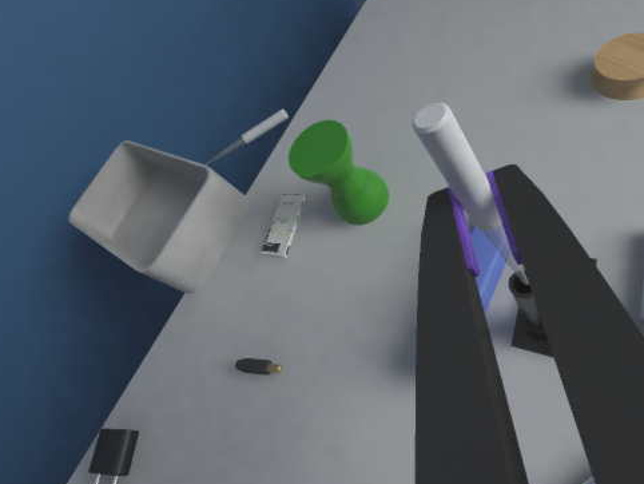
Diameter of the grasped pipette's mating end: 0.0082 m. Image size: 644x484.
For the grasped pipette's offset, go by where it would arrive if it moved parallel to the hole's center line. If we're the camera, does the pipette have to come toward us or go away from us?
away from us
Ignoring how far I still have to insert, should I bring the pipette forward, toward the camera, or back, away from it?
I should bring it back.
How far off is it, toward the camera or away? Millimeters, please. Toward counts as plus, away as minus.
+2.8 mm
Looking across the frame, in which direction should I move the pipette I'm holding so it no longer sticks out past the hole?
To the left.
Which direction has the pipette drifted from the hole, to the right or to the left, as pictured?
It has drifted to the right.
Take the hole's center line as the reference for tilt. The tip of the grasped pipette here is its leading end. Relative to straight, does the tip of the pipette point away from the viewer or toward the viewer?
toward
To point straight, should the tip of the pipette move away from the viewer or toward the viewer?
away
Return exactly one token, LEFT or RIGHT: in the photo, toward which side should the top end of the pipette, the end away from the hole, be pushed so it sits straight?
RIGHT
